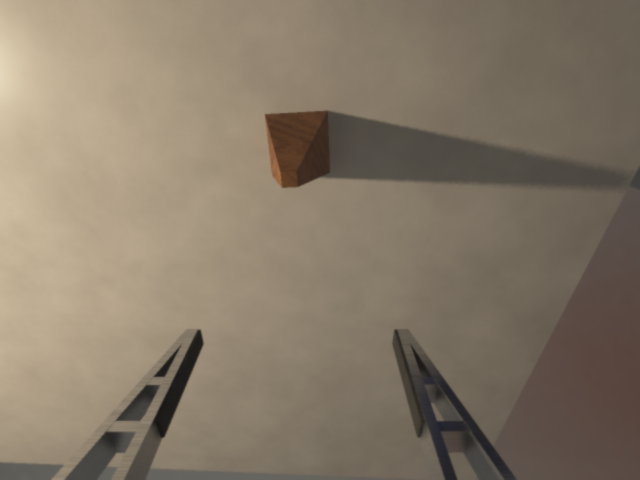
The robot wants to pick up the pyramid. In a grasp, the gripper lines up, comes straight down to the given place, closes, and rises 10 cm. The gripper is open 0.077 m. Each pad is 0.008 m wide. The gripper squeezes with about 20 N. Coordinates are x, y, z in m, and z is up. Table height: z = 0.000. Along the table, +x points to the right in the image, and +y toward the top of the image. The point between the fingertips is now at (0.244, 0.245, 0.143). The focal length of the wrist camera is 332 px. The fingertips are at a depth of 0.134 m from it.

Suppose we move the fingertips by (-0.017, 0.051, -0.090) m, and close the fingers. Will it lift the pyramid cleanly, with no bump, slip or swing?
Yes

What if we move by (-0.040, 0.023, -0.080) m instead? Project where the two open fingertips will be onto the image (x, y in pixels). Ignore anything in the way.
(170, 209) and (301, 209)

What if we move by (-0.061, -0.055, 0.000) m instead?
(94, 422) and (255, 422)
